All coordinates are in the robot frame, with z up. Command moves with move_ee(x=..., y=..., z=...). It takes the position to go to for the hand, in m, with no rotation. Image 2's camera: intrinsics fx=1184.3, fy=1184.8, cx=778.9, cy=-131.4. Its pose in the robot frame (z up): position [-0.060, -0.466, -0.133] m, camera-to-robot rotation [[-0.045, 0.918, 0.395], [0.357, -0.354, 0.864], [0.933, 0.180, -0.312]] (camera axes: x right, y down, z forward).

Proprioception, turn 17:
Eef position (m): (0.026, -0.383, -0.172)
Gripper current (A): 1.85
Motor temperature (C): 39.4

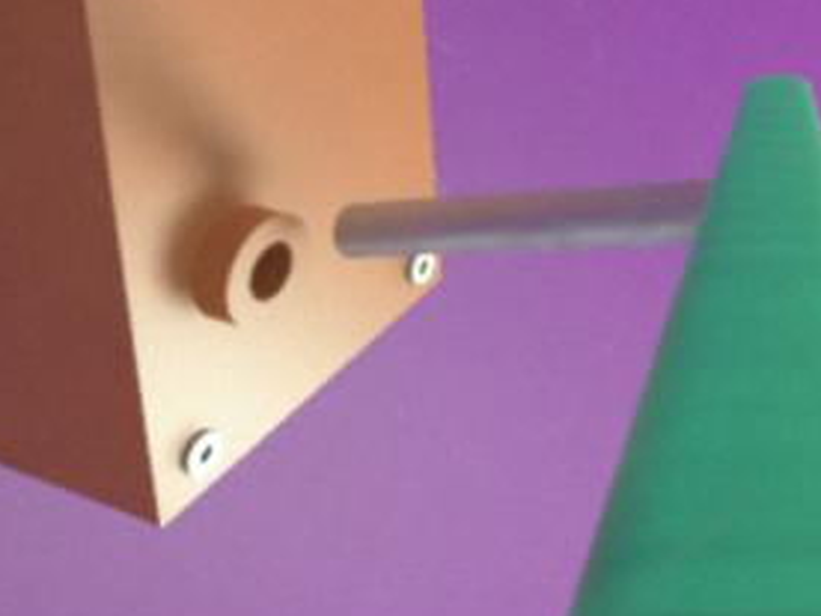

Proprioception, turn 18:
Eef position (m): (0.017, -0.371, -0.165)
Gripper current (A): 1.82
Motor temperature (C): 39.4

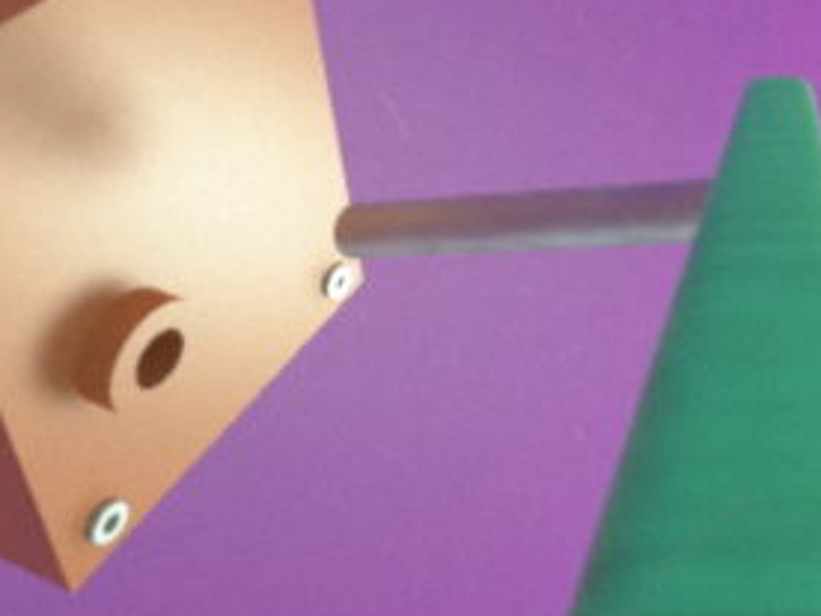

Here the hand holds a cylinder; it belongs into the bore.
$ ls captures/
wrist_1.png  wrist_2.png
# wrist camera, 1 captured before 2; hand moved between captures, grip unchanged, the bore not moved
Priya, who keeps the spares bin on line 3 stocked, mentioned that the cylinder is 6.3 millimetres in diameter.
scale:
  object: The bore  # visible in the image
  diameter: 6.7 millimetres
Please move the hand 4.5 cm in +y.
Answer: move_ee(x=0.017, y=-0.326, z=-0.165)

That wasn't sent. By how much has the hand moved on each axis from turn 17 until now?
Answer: (-0.009, 0.012, 0.007)
